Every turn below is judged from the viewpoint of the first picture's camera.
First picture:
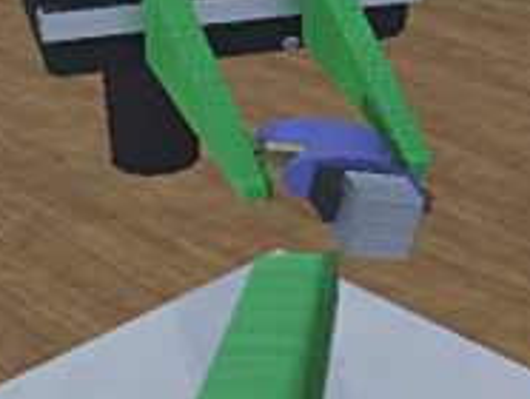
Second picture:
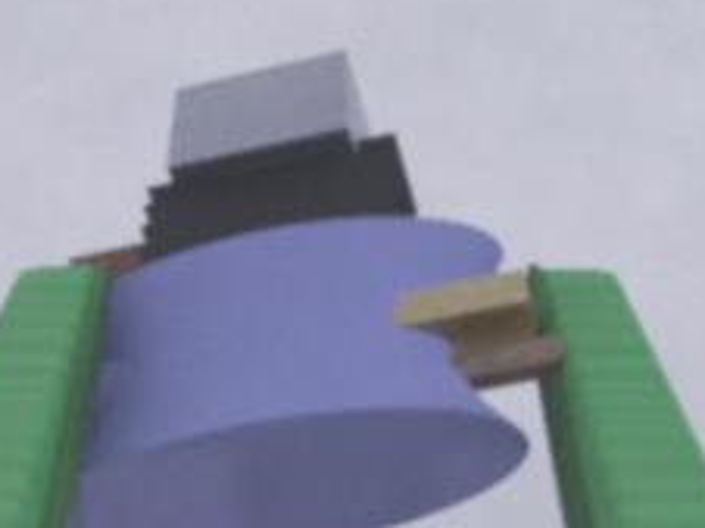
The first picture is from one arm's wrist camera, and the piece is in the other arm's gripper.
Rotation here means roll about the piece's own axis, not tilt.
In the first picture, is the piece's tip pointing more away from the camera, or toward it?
Toward
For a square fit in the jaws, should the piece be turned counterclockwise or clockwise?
Counterclockwise
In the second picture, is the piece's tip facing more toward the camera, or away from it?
Away
